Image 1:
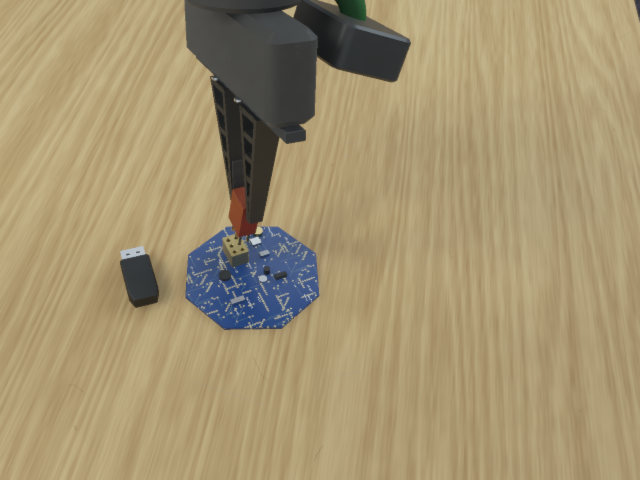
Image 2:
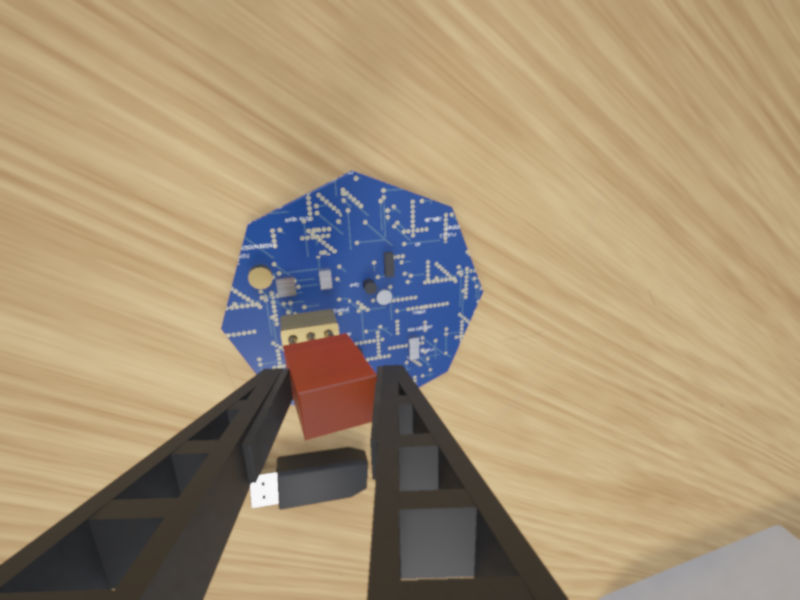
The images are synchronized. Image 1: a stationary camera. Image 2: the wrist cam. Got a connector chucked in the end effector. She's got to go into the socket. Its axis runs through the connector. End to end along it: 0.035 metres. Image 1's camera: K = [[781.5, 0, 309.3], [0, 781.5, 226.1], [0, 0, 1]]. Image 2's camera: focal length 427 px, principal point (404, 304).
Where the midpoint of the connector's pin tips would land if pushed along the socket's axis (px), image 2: (309, 333)
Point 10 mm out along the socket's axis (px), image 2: (315, 361)
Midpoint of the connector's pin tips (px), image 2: (311, 344)
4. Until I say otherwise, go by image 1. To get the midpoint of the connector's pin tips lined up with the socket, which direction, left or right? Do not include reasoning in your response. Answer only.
Left
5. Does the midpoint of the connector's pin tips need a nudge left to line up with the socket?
Yes
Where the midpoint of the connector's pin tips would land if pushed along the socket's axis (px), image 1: (240, 242)
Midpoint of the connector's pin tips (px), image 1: (240, 235)
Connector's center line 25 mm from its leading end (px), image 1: (245, 208)
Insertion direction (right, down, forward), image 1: [-0.05, 0.68, 0.73]
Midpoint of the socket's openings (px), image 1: (235, 244)
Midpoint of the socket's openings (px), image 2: (311, 344)
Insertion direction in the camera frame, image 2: [-0.28, -0.40, 0.87]
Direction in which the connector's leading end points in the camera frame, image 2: [-0.37, -0.29, 0.88]
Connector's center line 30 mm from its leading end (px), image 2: (336, 397)
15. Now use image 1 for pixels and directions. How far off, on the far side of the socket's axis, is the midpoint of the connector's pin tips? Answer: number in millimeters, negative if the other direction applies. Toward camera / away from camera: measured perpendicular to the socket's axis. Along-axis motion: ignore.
2
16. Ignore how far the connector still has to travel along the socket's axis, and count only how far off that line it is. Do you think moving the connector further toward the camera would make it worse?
No
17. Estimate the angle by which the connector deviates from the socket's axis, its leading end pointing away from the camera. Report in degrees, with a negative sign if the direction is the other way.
3.1
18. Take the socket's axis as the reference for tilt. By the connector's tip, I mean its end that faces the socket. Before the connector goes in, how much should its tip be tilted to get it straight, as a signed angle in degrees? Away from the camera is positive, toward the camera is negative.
-3.1°
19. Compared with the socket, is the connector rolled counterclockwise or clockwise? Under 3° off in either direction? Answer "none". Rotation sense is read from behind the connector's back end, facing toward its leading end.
none
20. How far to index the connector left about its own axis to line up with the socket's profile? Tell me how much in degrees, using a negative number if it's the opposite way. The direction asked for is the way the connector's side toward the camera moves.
0.0
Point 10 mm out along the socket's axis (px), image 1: (235, 233)
